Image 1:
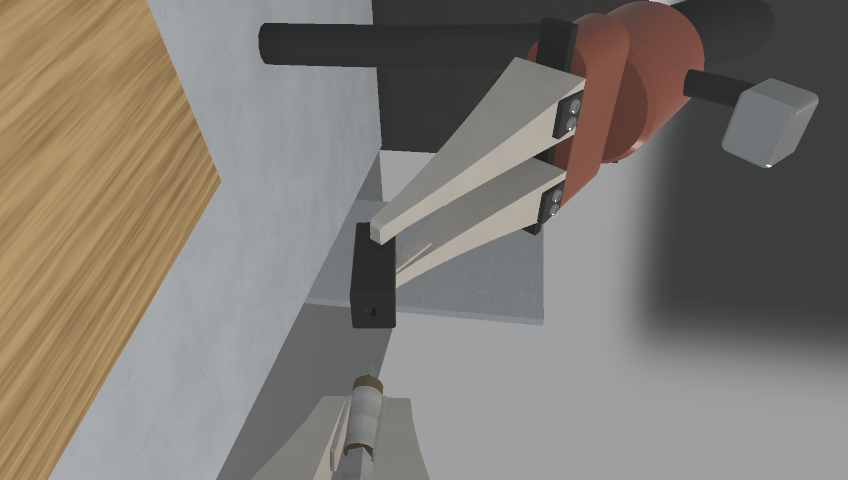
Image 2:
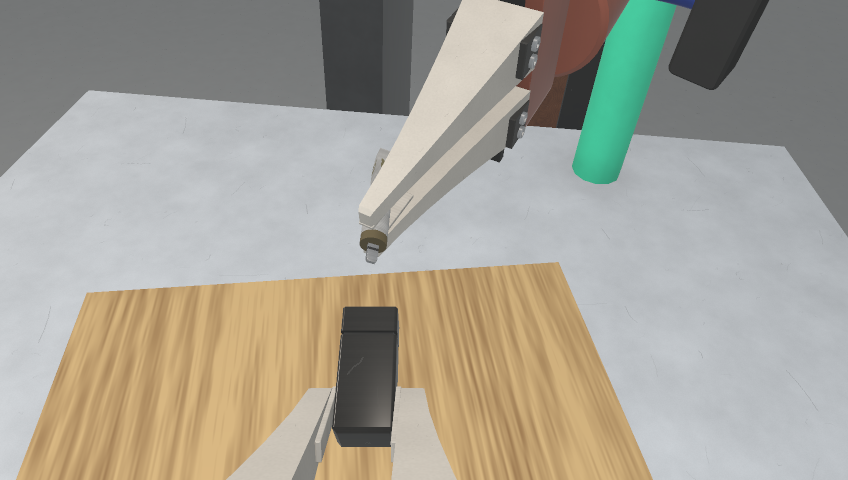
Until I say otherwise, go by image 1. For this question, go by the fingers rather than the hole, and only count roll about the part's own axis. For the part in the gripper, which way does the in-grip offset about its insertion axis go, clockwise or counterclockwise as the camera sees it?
counterclockwise

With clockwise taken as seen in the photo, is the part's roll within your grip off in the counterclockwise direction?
Yes

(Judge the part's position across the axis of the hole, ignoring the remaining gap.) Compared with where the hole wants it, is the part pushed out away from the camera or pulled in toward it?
Pushed out

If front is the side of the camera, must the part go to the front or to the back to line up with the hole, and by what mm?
To the front, 1.4 mm.

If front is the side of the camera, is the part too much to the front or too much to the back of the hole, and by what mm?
Too much to the back, 1.4 mm.

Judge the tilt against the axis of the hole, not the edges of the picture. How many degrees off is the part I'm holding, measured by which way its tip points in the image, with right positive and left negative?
3.4°

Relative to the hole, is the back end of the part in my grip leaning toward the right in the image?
No

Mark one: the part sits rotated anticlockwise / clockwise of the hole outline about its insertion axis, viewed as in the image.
anticlockwise

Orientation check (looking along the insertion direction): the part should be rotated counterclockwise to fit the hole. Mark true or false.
False

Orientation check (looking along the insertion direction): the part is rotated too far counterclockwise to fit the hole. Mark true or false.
True

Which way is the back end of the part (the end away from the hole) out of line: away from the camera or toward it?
Toward it

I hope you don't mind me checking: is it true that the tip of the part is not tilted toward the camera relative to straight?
Yes
